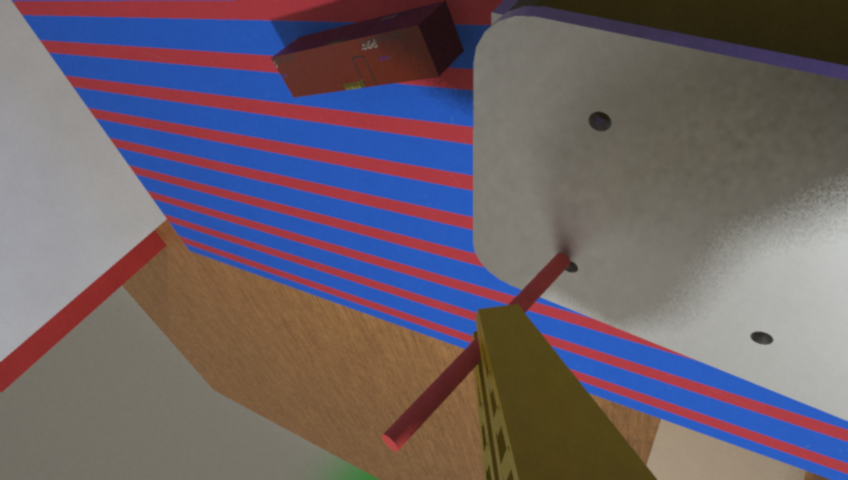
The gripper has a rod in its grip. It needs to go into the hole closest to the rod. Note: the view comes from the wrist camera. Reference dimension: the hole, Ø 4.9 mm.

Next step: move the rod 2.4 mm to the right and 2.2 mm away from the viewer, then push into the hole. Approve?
Not yet. Swing the rod's back end 10.9° to the right and 5.0° away from the viewer, pivoting on its leading end. Then make that move, and guide it straight in.

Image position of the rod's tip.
[563, 259]

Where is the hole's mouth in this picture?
[569, 266]

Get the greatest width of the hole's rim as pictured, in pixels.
18

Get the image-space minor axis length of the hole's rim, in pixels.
11

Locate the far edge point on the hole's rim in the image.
[566, 271]

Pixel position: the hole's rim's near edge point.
[572, 261]

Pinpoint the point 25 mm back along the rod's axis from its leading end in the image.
[512, 313]

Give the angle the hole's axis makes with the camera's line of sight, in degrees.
51.2

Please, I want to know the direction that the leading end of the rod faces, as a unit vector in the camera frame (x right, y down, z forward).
[0.65, -0.52, 0.56]

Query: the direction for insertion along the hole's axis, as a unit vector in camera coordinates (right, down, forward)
[0.50, -0.67, 0.55]

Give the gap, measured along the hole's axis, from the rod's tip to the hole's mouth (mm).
0.6

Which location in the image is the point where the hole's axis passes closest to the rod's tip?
[568, 267]

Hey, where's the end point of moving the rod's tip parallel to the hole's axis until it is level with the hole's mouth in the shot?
[563, 258]

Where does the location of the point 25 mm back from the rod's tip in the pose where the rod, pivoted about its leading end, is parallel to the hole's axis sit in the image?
[526, 328]

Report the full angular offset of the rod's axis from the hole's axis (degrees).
12.0
